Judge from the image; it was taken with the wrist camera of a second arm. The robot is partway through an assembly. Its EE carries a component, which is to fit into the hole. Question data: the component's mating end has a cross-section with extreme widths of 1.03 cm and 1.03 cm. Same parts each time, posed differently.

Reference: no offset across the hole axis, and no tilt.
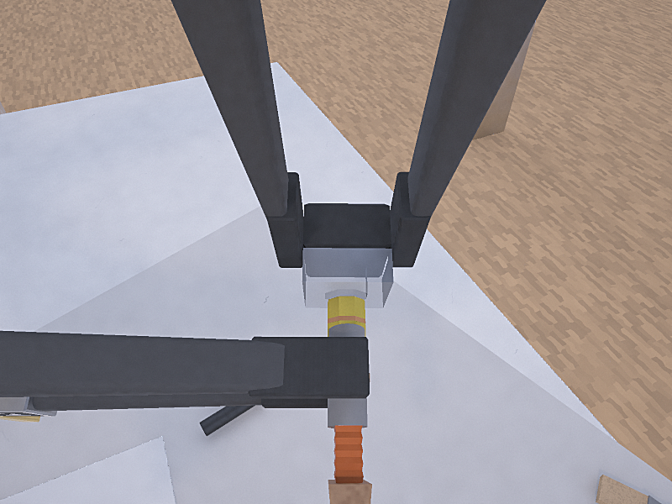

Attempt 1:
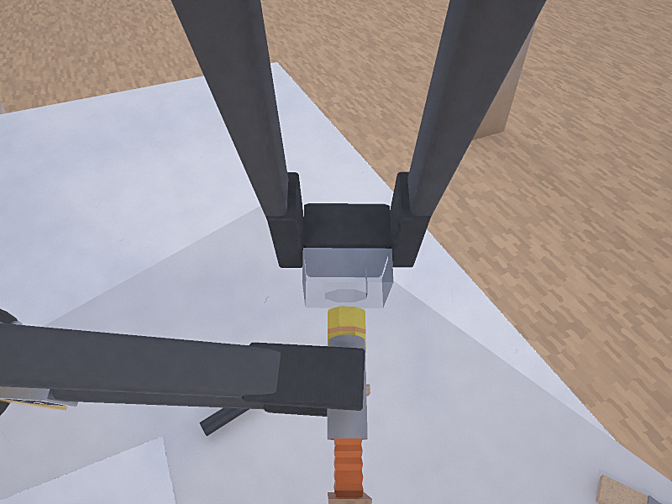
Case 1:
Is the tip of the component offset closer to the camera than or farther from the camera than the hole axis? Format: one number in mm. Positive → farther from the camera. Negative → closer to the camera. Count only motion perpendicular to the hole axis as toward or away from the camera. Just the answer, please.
-0.1
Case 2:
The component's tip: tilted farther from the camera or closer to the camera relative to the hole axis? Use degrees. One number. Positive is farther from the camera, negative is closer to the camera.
0.0
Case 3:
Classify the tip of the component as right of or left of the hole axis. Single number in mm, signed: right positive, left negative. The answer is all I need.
0.0
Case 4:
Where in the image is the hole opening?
x=345, y=296
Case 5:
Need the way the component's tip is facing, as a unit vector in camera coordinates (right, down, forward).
[0.00, -0.92, 0.40]
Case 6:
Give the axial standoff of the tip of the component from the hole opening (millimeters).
4.5

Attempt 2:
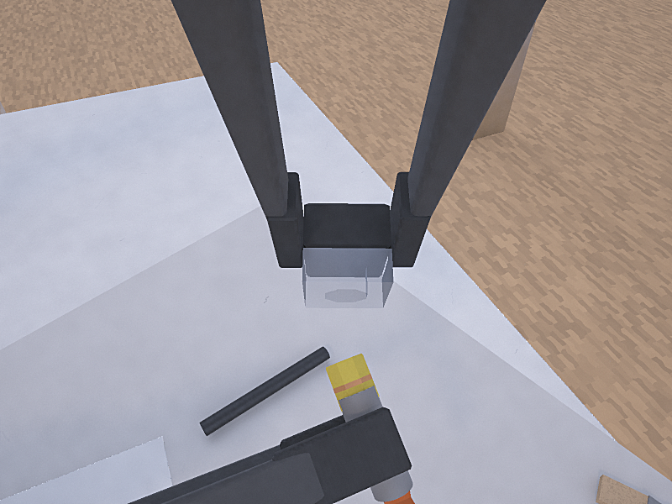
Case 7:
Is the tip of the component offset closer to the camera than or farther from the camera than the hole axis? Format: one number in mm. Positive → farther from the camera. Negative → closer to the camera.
-2.9
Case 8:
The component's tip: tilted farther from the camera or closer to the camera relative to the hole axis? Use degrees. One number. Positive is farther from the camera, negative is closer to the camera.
-9.2
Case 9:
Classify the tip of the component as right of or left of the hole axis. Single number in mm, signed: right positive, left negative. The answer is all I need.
-0.8
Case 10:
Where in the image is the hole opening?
x=345, y=296
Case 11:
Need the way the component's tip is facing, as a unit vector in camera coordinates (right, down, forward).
[-0.36, -0.90, 0.23]
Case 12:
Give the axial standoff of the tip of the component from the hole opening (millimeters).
18.7

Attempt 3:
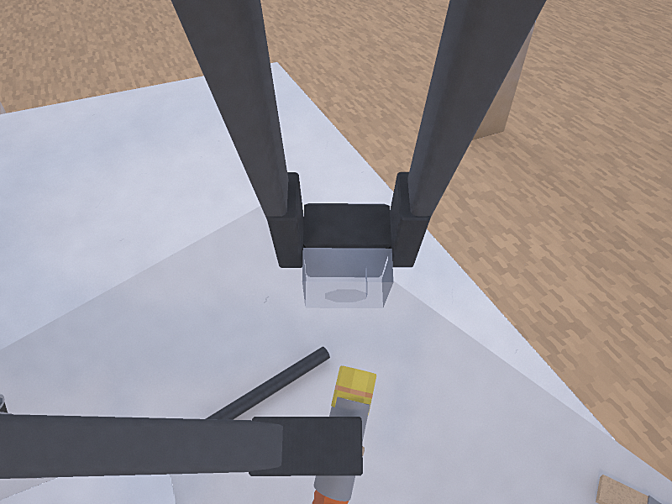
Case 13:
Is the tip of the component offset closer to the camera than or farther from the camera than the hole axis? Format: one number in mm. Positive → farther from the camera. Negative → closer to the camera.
12.4
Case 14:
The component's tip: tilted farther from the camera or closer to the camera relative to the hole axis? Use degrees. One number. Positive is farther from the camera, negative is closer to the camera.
-8.1
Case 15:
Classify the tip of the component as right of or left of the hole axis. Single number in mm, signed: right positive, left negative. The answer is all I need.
3.2
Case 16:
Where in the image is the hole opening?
x=345, y=296
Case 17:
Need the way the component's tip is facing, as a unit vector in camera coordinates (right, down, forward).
[0.23, -0.94, 0.25]
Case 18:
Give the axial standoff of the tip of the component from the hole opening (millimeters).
18.6

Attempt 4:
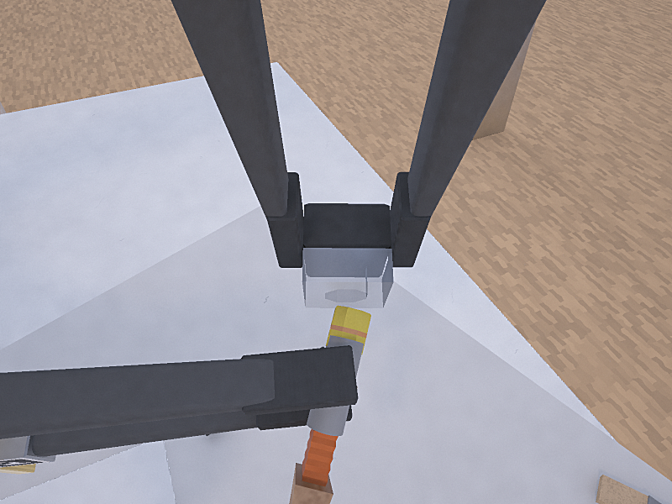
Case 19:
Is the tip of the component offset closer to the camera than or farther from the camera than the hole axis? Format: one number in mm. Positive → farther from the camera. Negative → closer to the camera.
3.6
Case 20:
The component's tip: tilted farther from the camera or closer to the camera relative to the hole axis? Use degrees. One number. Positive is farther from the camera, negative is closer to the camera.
-10.3
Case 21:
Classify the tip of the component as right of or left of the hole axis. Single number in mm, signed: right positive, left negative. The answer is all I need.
2.1
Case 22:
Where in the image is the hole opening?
x=345, y=296
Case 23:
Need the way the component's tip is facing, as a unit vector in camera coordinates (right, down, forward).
[0.24, -0.95, 0.21]
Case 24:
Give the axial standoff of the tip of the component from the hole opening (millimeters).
3.1

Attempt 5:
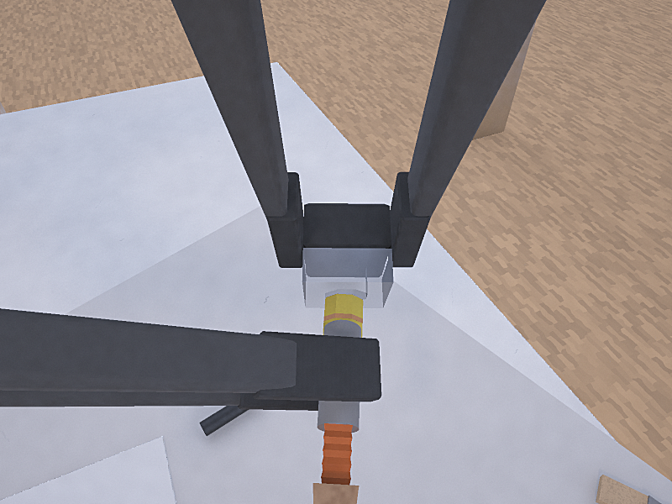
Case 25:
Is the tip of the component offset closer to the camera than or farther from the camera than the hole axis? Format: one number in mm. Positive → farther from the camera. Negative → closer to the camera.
-3.1
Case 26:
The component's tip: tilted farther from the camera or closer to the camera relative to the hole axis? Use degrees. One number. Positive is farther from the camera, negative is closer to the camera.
5.0
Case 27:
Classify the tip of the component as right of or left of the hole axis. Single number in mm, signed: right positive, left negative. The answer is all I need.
-0.6
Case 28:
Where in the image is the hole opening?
x=345, y=296
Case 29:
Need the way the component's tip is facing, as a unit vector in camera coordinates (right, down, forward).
[0.05, -0.88, 0.47]
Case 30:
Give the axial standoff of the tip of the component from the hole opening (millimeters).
2.5

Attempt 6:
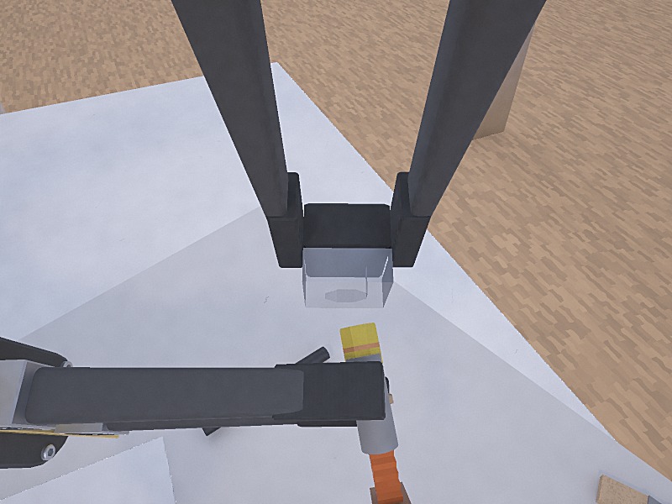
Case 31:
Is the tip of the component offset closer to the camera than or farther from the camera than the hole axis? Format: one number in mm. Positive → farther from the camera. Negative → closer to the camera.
5.5
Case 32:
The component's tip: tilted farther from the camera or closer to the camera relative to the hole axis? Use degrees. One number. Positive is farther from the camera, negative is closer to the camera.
-11.3
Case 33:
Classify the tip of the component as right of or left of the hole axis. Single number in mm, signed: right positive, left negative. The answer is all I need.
3.0
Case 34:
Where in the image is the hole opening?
x=345, y=296
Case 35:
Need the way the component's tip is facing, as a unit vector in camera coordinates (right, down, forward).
[-0.18, -0.96, 0.21]
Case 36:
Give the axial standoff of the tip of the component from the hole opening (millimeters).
7.3

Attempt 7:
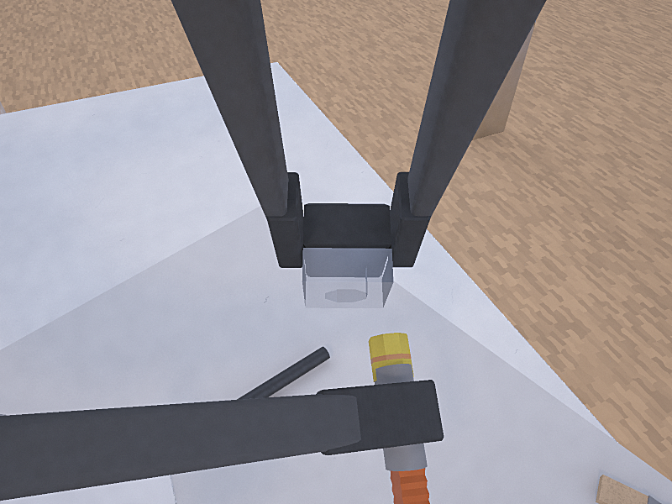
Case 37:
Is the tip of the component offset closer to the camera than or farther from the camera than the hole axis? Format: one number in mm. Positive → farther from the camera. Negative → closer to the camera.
2.1
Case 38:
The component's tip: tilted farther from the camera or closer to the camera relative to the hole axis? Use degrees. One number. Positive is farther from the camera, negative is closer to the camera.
-3.7
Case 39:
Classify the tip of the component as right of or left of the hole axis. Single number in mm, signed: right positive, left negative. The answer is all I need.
11.3
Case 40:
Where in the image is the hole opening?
x=345, y=296
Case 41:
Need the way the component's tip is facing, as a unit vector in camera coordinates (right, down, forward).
[-0.11, -0.93, 0.34]
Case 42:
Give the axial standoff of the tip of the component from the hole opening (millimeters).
11.3
